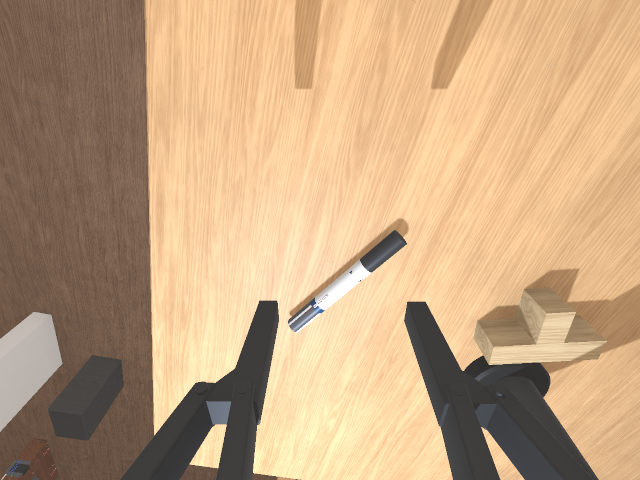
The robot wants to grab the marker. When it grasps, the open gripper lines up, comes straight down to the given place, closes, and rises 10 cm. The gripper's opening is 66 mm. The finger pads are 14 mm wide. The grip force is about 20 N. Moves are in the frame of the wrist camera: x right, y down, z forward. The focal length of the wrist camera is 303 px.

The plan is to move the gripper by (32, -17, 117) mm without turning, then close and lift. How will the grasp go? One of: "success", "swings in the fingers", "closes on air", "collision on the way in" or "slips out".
success

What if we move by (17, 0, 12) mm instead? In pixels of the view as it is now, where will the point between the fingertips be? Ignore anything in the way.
(371, 306)

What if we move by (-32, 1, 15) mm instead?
(283, 306)
